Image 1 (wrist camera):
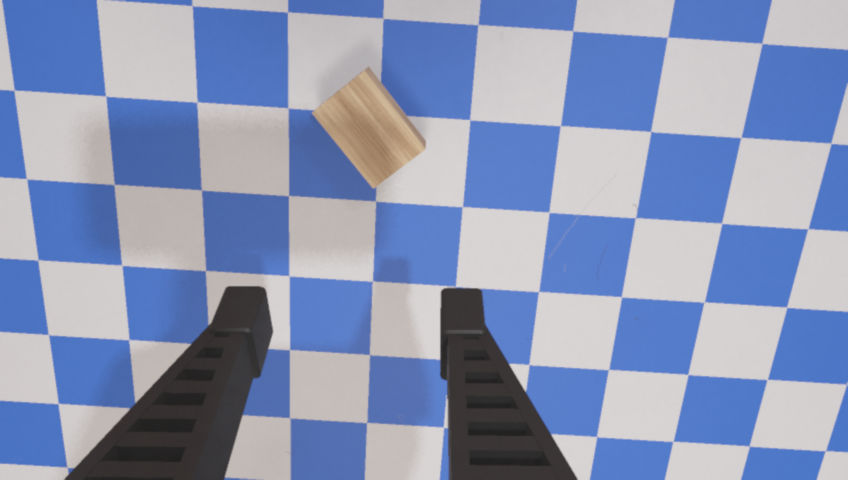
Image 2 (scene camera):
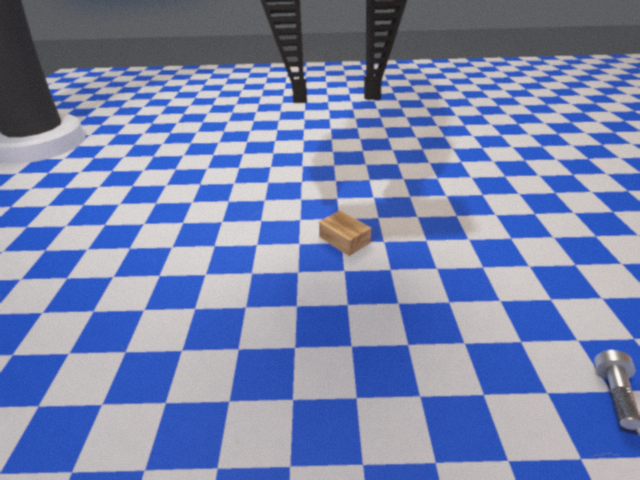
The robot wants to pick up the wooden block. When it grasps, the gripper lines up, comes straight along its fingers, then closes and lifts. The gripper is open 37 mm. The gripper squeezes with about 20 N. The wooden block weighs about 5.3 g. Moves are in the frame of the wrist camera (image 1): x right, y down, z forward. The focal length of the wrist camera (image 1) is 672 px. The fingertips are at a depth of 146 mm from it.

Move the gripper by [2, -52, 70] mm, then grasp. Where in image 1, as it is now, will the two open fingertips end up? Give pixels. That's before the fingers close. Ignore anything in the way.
[325, 125] and [439, 125]

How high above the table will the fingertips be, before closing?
8 mm

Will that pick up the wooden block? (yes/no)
no

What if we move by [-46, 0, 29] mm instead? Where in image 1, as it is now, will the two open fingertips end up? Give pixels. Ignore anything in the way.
[121, 297] and [262, 298]

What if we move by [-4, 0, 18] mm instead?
[272, 302] and [423, 303]
